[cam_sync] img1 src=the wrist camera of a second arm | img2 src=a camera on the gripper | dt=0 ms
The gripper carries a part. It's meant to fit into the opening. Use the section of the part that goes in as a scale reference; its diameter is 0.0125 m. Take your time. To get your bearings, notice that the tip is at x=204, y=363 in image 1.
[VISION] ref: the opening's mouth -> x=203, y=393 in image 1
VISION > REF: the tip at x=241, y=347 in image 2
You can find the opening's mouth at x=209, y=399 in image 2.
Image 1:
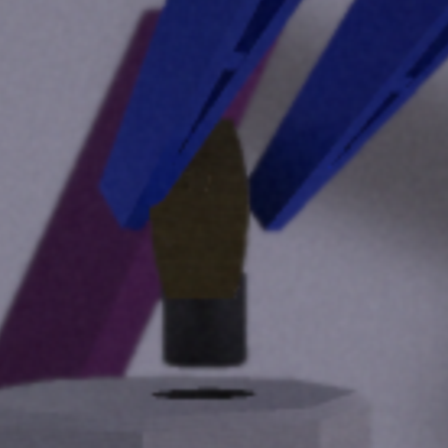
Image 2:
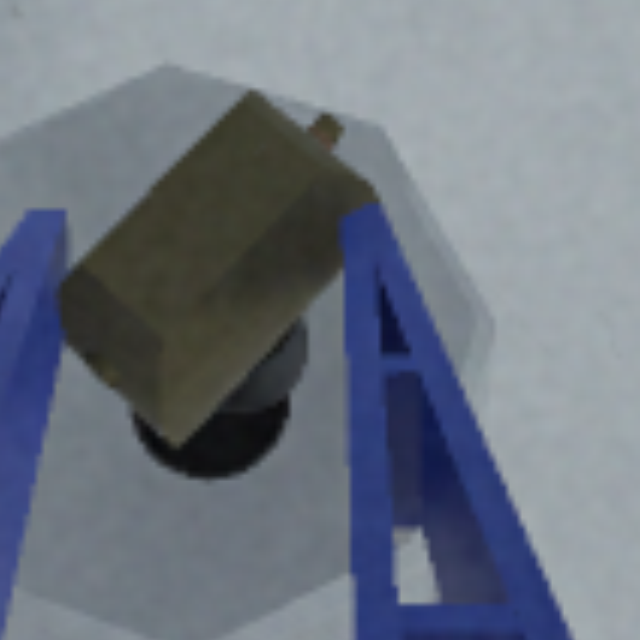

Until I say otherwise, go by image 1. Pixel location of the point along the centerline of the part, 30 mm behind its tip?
x=203, y=156
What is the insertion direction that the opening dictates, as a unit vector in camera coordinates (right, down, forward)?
[0.02, 1.00, 0.05]
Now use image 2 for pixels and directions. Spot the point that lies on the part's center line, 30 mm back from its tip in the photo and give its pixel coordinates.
x=208, y=234
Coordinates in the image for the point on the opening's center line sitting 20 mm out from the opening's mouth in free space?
x=192, y=323
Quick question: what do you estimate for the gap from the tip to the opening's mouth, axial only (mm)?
4.0 mm
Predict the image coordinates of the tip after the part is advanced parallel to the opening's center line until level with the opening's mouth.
x=244, y=362
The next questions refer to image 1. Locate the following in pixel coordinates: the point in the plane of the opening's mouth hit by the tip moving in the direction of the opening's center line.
x=205, y=390
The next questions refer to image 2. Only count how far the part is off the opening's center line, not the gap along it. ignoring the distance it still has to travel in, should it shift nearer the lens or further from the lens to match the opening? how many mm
nearer the lens, 2.8 mm
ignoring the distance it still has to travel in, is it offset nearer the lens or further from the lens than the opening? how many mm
further from the lens, 2.8 mm
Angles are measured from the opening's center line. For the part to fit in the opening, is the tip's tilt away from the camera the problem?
Yes
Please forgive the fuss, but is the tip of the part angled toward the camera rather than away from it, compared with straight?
No
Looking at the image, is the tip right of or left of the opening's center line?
Right
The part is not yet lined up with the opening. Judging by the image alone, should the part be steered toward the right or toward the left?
Toward the left
